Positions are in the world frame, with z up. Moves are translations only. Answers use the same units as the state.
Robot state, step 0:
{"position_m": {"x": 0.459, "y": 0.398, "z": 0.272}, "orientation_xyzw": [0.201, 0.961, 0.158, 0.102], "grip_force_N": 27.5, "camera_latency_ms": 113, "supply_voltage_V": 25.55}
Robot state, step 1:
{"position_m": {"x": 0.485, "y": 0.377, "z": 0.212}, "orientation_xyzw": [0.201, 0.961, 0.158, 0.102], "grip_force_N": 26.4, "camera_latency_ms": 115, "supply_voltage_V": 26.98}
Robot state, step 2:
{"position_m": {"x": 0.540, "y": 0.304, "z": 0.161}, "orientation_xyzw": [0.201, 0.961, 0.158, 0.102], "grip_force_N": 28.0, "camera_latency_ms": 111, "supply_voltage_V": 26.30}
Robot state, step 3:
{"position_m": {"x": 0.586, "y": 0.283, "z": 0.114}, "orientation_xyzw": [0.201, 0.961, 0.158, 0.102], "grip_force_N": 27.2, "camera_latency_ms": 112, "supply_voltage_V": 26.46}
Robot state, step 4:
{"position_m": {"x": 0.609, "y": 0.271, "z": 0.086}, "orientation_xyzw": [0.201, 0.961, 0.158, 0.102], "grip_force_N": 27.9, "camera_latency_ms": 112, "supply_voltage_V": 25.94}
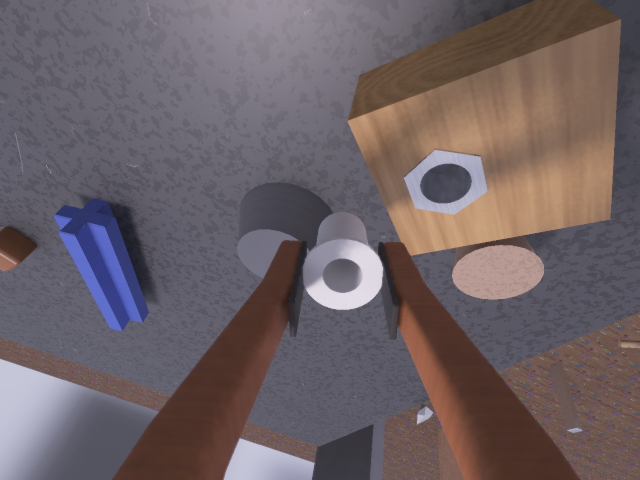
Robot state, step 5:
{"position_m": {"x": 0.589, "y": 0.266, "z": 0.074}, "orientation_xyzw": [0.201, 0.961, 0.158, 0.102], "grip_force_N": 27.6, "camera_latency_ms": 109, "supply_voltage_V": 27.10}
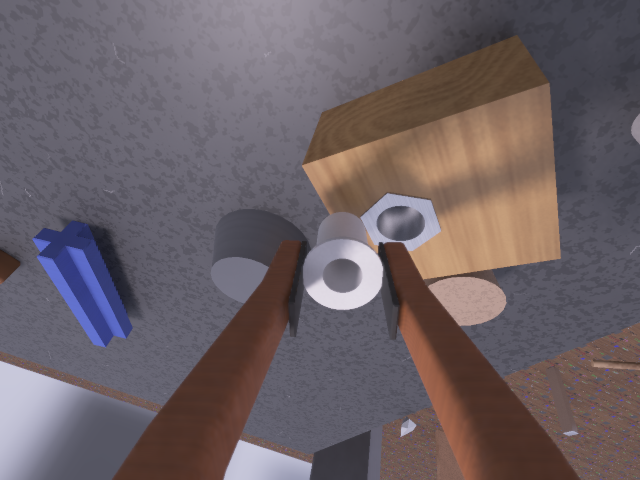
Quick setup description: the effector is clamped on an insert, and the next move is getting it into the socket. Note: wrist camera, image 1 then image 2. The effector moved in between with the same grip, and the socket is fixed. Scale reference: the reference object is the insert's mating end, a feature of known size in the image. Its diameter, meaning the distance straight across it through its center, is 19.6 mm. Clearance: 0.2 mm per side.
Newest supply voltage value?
27.10 V
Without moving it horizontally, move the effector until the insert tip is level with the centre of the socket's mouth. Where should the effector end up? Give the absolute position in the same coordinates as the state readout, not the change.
{"x": 0.589, "y": 0.266, "z": 0.064}
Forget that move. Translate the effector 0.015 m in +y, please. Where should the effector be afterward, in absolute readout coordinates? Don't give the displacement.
{"x": 0.589, "y": 0.281, "z": 0.074}
